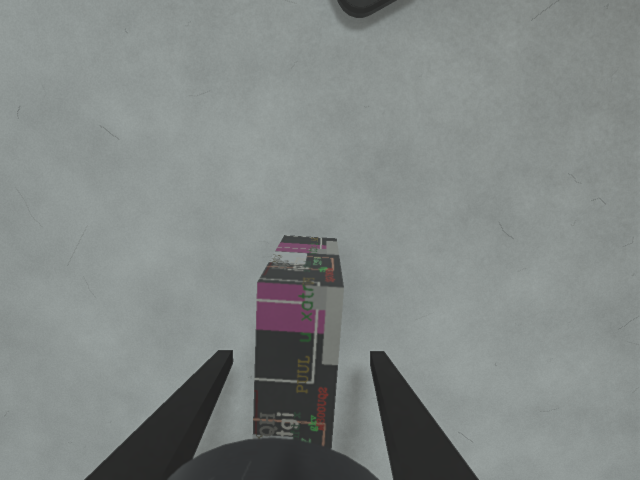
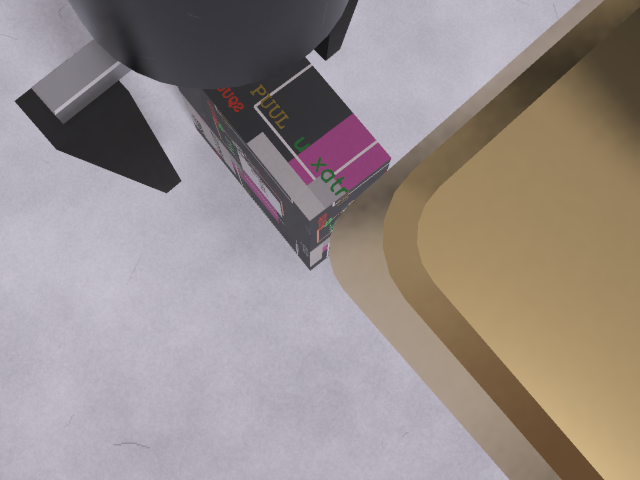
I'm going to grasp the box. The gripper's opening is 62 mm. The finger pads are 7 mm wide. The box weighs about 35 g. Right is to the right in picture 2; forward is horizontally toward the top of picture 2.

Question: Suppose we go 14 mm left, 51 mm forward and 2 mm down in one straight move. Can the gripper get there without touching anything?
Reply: Yes.
